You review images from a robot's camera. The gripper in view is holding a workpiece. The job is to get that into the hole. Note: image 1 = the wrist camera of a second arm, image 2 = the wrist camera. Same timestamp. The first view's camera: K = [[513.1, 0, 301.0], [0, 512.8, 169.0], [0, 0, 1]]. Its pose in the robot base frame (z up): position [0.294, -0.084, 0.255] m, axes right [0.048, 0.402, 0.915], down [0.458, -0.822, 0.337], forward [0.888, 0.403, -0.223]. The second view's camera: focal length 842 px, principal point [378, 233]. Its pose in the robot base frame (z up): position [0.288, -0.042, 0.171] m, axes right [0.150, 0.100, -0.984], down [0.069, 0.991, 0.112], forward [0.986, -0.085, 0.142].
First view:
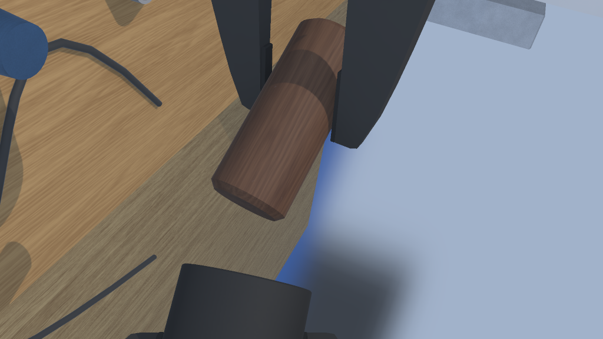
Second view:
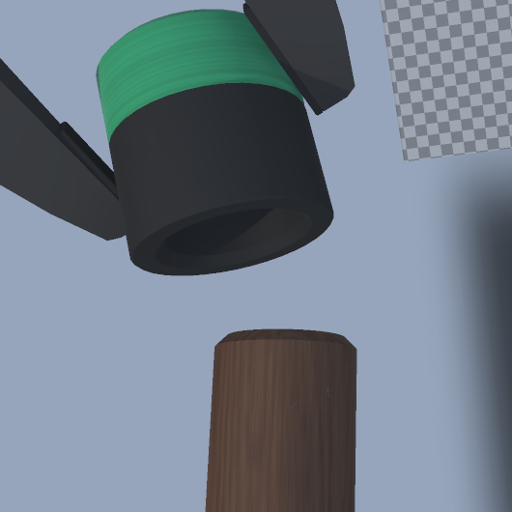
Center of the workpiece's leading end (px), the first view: [244, 204]
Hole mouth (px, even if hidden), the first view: [247, 278]
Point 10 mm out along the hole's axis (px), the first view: [255, 243]
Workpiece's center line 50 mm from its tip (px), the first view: [320, 66]
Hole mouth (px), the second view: [235, 240]
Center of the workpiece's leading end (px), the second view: [286, 337]
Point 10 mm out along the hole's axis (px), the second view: [246, 291]
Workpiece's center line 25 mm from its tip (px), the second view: [281, 486]
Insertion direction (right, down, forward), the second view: [-0.26, -0.92, 0.29]
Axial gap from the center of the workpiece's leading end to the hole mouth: 20.5 mm
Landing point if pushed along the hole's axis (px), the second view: [260, 229]
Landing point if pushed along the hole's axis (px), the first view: [227, 273]
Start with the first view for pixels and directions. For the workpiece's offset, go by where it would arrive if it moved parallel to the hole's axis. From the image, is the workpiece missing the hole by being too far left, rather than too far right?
Yes
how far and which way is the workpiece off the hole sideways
5.7 mm left
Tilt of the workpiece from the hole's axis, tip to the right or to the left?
Left
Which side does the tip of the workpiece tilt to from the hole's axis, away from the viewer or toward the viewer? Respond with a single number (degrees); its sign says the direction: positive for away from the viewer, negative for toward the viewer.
+4.2
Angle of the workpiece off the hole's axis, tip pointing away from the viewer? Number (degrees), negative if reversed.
+4.2
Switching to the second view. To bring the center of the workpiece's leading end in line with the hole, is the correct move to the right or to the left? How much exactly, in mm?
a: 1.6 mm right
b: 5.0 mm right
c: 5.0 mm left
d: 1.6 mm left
c
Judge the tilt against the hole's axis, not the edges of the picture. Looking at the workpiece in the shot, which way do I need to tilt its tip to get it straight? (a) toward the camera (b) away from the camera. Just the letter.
b
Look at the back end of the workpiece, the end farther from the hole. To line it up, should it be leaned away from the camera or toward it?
Toward it
